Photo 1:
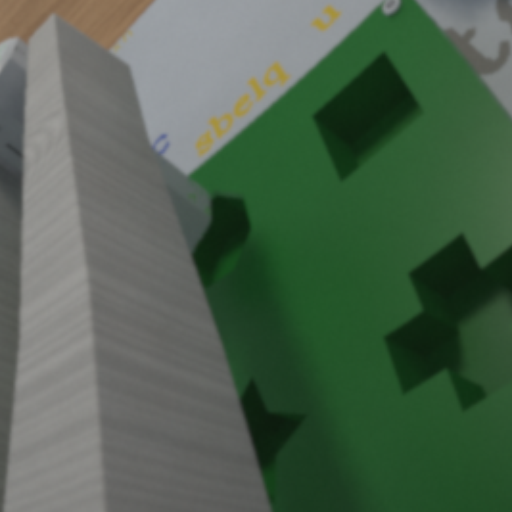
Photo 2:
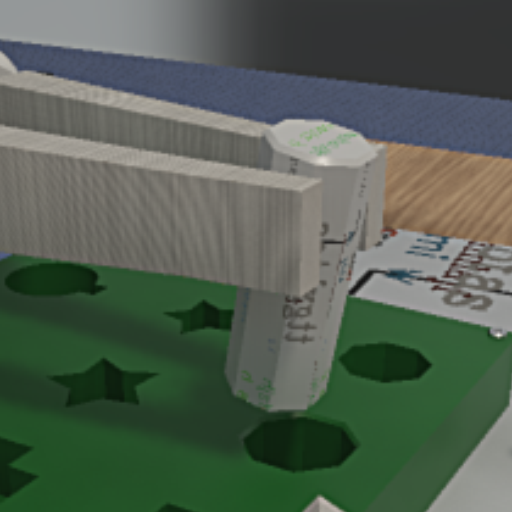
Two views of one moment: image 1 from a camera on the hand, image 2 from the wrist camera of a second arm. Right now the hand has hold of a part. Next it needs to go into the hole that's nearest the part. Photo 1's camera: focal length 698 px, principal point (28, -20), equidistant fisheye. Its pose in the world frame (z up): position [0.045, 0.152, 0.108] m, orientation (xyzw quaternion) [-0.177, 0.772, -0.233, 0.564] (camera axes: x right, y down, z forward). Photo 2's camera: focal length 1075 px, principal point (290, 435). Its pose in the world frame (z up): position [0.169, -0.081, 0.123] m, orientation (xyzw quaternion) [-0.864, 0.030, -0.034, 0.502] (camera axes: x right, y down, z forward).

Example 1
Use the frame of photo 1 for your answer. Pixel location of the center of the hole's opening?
(207, 240)
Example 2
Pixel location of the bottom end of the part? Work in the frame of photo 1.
(178, 234)
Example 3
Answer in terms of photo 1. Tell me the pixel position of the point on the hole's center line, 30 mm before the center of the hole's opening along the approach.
(126, 193)
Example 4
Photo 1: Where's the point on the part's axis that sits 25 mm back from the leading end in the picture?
(106, 178)
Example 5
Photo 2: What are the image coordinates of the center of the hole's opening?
(299, 440)
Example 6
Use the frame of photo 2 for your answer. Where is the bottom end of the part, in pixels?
(274, 386)
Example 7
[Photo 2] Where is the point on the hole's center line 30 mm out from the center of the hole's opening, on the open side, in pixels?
(303, 332)
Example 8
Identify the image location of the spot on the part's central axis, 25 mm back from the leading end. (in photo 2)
(290, 298)
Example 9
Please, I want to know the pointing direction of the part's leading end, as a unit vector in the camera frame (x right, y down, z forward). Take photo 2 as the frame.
[-0.17, 0.80, 0.57]
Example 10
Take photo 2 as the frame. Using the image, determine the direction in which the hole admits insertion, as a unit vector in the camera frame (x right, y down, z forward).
[-0.03, 0.87, 0.49]
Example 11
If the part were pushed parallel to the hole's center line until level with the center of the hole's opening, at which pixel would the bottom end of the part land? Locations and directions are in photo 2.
(272, 436)
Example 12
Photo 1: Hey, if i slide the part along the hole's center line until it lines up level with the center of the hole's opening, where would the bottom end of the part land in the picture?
(216, 255)
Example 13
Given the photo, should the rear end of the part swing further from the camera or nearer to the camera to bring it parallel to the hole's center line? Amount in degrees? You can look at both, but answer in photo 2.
6° further
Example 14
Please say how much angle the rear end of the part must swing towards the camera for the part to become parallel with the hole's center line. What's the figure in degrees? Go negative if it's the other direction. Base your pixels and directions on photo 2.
-6
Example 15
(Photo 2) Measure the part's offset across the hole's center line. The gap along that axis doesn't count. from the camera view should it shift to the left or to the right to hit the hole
to the right
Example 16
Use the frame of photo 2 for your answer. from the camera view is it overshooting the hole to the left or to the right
to the left
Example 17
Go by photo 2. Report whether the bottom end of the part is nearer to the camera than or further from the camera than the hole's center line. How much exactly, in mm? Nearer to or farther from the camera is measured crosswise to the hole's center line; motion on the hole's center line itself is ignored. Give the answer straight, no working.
1.4 mm further
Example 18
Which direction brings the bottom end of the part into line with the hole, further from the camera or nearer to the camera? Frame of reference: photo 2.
Nearer
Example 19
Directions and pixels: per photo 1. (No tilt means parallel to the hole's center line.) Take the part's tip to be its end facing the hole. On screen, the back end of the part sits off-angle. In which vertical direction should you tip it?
Down
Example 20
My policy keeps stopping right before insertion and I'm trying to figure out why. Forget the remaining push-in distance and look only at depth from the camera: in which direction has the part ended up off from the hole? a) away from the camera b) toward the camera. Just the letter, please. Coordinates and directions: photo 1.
b
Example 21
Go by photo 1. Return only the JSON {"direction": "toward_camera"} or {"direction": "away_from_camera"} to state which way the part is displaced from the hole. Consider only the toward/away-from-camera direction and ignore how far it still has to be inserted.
{"direction": "toward_camera"}
